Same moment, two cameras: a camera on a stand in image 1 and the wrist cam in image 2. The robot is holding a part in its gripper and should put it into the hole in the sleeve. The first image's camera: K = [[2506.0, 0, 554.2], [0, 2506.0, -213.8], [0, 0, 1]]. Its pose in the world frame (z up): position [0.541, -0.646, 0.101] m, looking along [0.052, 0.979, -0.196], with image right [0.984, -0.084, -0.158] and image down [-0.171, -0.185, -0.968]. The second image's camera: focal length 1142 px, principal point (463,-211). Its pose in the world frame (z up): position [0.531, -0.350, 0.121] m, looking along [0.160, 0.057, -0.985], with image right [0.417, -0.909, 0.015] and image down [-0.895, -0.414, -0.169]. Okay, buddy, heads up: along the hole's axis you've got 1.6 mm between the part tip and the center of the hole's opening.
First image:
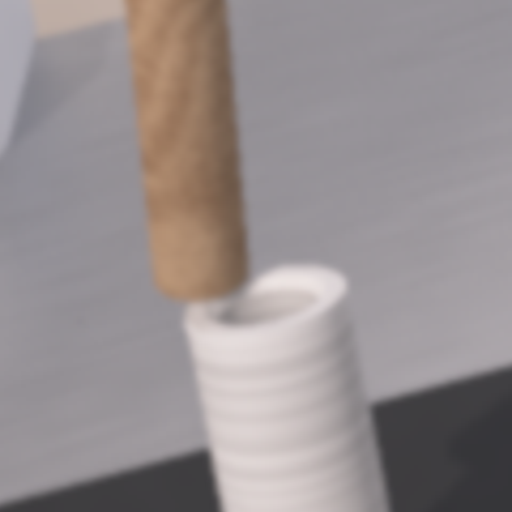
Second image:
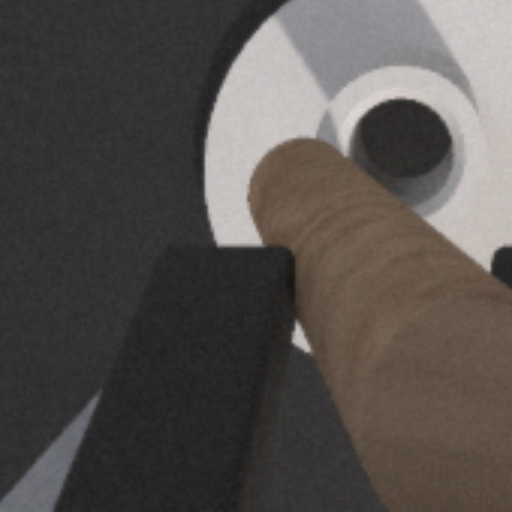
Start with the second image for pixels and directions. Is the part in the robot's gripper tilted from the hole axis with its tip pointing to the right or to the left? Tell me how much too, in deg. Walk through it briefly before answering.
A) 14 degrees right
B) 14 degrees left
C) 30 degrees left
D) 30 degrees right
Tip at (302,192)
50 mm back along its center line: (389,305)
If it were straight, that would be at (212,322)
The difference has a component of 173.8 px to the right
At about 14.3 px/mm, that's 173.8 / 14.3 = 12.2 mm
Its tail end leans asin(12.2 / 50) = 14° that way, so its tip points to the left
Answer: B
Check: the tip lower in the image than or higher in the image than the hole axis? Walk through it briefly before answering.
Tip at (302,192), hole at (400,155)
Gap along the axis ≈ 1.6 mm
Pushed straight in, it lands at (303,190)
Its miss has a component of 35.0 px toward the bottom of the picture
Scale that way ≈ 9.13 px/mm
Offset = 35.0 / 9.13 = 3.8 mm
Answer: lower
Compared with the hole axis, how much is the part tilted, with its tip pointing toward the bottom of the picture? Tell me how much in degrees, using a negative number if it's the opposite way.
1
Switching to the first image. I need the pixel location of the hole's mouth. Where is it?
(265,299)
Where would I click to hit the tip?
(201,273)
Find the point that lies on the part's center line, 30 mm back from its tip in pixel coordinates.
(181,65)
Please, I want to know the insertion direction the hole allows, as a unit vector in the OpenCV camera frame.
[0.16, 0.97, 0.20]
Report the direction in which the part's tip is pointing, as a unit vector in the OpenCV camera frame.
[0.02, 0.92, 0.40]
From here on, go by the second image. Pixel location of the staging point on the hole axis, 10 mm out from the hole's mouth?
(396,168)
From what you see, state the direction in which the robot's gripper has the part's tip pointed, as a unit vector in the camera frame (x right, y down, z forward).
[-0.26, 0.18, 0.95]
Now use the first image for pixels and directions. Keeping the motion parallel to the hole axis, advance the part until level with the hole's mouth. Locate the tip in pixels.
(204,285)
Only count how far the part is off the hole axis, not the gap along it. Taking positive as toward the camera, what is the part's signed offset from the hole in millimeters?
-9.2 mm
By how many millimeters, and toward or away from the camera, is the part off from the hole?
9.2 mm away from the camera.
